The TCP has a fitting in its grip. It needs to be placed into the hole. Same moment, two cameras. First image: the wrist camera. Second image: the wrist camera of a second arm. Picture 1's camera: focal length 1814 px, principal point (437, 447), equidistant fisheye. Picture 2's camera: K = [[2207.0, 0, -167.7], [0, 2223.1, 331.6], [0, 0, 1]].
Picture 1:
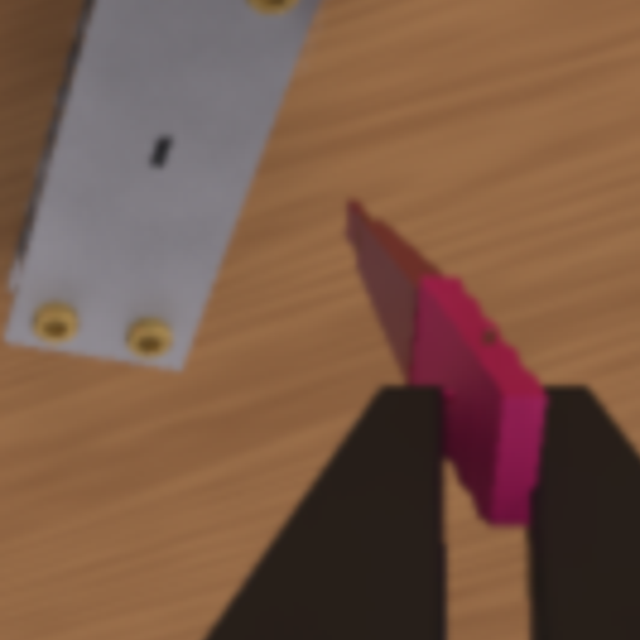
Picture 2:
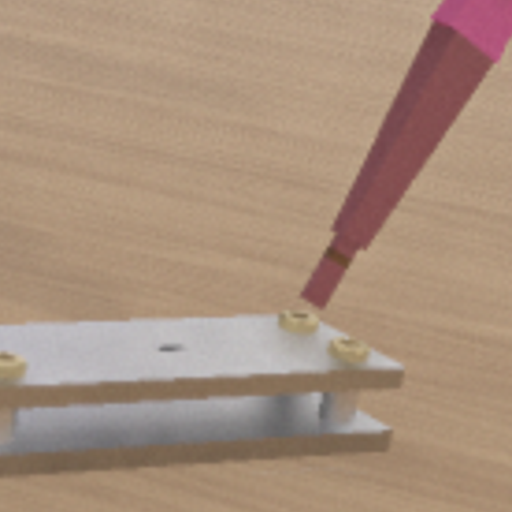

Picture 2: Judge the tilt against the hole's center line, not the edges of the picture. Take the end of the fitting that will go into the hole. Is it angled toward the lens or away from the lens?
Toward the lens
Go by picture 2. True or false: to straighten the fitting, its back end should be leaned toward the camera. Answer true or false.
true
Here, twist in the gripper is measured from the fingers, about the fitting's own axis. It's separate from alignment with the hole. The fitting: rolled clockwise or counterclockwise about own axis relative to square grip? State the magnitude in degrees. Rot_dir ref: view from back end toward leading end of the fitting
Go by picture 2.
Can't tell exactly from this view: probably between 37 degrees clockwise and 1 degree clockwise. I'd look again from closer, or from another side.
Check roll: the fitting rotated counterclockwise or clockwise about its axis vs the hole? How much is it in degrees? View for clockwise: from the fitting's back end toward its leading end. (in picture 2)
Can't tell exactly from this view: somewhere between 15 degrees clockwise and 21 degrees counterclockwise. A closer look or another angle would help.
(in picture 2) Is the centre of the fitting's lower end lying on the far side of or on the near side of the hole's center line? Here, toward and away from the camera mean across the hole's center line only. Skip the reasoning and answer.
Near side
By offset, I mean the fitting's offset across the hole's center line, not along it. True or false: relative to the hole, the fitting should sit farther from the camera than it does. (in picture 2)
True
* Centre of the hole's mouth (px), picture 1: (161, 152)
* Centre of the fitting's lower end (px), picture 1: (351, 217)
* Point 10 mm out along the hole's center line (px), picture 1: (160, 211)
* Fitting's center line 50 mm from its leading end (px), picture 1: (471, 394)
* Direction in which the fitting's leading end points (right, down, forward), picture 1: [-0.24, -0.41, 0.88]
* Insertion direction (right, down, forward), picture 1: [-0.10, -0.76, 0.64]
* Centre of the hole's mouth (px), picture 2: (171, 348)
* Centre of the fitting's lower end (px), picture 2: (311, 303)
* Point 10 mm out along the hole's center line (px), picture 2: (183, 276)
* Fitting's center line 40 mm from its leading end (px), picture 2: (475, 22)
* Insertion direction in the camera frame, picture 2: [-0.10, 0.95, 0.30]
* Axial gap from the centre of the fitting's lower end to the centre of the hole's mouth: 0.012 m
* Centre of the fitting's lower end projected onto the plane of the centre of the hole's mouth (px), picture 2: (294, 396)
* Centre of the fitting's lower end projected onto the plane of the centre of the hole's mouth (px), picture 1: (343, 143)
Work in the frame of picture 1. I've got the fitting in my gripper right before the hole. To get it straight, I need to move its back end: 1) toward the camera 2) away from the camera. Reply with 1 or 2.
2
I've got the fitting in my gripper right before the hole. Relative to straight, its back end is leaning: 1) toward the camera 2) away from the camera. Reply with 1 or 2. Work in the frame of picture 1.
1
